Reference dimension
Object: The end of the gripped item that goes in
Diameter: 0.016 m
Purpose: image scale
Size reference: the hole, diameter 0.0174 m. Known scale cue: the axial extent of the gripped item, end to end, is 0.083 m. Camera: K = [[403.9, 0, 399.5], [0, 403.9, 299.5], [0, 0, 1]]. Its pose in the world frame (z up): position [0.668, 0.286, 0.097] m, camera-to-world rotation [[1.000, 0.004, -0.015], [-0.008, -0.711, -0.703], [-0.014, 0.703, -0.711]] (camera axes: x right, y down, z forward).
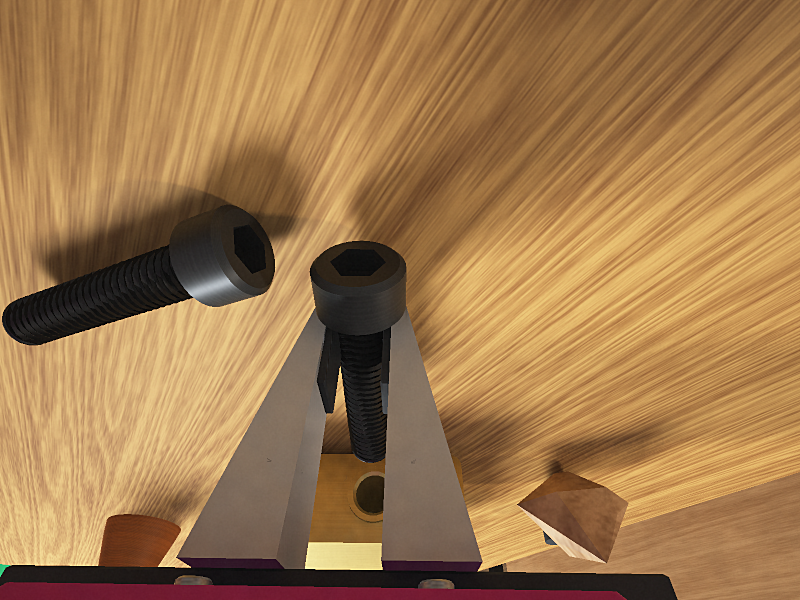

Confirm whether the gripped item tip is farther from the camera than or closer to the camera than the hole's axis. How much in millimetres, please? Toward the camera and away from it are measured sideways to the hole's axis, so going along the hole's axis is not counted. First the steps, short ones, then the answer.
Tip at (371, 444), hole at (374, 492)
Gap along the axis ≈ 51.7 mm
Pushed straight in, it lands at (378, 495)
Its miss has a component of 3.2 px closer to the camera
Scale that way ≈ 2.18 px/mm
Offset = 3.2 / 2.18 = 1.5 mm
=> closer, 1.5 mm
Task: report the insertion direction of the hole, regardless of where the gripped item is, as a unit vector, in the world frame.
[0.00, -1.00, 0.00]
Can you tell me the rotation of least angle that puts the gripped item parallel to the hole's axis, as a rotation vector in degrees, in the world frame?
[6, 0, 0]
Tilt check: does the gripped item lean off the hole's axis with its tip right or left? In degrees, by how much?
left, 2°
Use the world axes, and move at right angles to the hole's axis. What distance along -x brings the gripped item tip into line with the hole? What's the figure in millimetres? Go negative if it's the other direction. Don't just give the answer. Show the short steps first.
Move right ≈ -1.8 mm, along [0.98, 0.00, -0.19]
Move farther from the camera ≈ 1.5 mm, along [-0.19, 0.00, -0.98]
x: -1.8 × 0.98 + 1.5 × -0.19 = -2.0 mm
=> 2.0
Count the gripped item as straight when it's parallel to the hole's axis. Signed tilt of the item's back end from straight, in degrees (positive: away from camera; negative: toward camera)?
+6°
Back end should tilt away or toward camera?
toward
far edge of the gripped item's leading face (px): (369, 428)
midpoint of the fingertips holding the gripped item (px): (364, 314)
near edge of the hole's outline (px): (376, 511)
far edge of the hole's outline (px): (371, 474)
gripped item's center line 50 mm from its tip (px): (364, 353)
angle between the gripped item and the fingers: 97°
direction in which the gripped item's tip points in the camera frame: [0.00, 0.78, 0.62]
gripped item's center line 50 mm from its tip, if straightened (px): (362, 367)
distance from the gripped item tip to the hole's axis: 2.3 mm
